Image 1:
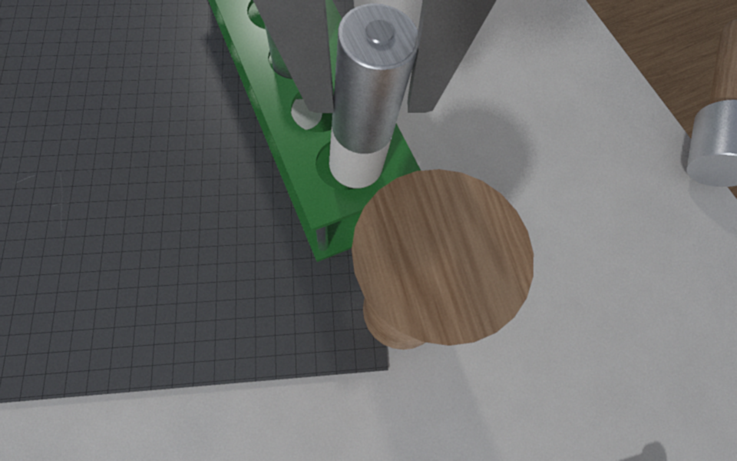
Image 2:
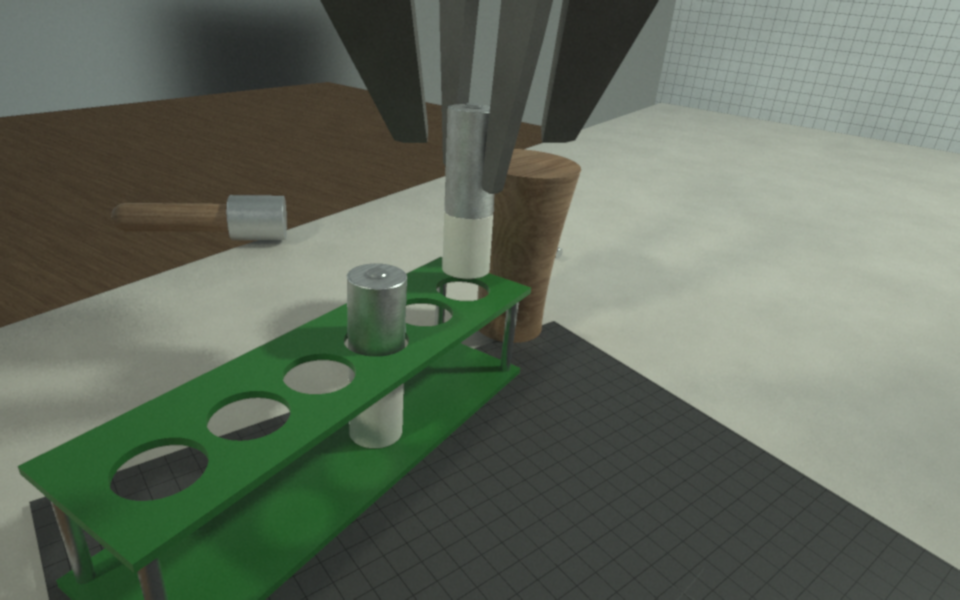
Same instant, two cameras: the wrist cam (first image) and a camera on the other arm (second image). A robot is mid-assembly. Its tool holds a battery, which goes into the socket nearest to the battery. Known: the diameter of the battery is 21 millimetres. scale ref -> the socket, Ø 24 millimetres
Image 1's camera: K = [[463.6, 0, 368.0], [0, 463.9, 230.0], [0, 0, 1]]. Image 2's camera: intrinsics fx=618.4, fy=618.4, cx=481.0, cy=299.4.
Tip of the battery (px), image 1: (356, 164)
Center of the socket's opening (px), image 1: (344, 163)
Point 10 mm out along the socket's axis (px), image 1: (345, 151)
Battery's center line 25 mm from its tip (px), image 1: (362, 130)
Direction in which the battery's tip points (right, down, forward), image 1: [-0.11, 0.34, 0.93]
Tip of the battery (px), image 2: (465, 269)
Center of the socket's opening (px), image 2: (463, 288)
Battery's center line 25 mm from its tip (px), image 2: (468, 216)
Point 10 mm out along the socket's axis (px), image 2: (464, 267)
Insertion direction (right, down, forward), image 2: [-0.08, 0.89, 0.46]
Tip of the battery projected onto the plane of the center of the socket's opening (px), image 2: (464, 282)
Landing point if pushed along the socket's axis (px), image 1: (355, 171)

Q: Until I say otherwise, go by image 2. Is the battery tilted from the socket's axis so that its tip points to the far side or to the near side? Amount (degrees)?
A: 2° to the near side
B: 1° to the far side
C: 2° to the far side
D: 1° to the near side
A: A

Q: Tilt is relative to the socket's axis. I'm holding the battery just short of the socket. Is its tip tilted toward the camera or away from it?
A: Toward the camera.

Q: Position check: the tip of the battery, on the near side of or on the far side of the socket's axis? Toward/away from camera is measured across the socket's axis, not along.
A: Far side

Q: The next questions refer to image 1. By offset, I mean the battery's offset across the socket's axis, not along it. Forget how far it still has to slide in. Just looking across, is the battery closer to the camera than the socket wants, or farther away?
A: closer
